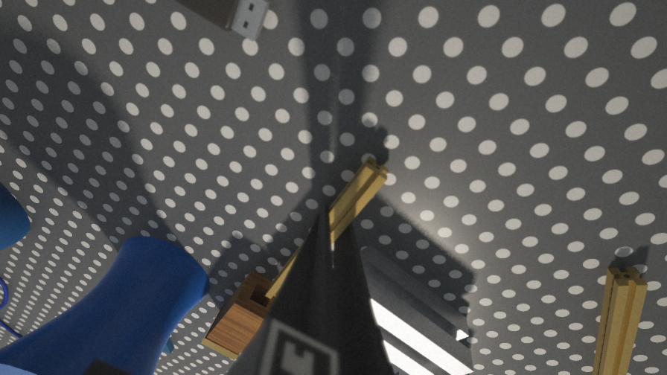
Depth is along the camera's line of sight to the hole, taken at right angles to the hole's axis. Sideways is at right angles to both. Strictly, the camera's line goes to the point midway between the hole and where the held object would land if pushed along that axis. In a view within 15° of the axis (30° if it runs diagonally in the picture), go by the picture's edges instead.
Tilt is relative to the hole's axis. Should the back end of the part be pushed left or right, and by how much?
Right, 3°
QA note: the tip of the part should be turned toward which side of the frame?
Left
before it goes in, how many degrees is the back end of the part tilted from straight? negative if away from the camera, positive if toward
-2°
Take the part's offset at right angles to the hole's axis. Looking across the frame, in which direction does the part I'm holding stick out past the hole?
To the right.
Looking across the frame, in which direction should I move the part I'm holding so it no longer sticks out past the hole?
To the left.
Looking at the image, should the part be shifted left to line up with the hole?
Yes
